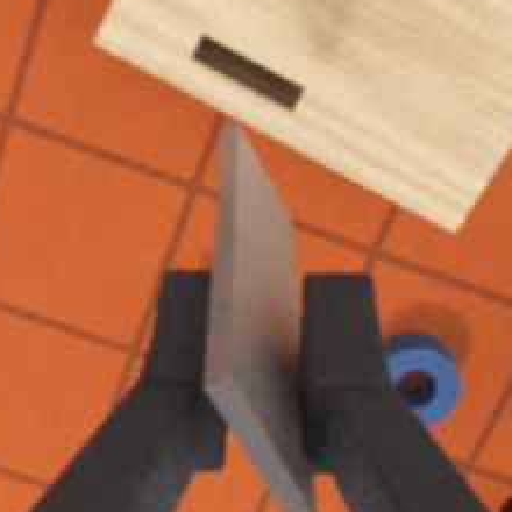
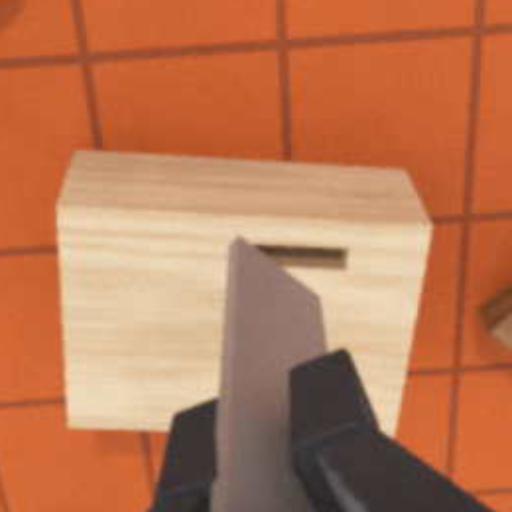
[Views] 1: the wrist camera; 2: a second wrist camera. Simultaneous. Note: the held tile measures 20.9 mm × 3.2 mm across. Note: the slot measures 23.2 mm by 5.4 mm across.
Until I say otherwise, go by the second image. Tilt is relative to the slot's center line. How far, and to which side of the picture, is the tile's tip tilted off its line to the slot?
2° to the right
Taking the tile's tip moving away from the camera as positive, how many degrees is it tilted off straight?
3°
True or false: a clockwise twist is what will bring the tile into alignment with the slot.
False
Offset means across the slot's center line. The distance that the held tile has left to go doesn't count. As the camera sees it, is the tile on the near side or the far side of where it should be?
the near side
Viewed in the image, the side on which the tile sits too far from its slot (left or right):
Left
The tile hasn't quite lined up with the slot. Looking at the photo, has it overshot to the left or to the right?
It has overshot to the left.
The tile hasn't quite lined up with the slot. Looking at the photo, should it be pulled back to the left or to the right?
It should be pulled back to the right.
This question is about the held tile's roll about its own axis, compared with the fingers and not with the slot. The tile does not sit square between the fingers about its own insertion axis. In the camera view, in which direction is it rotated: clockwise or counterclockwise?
Counterclockwise
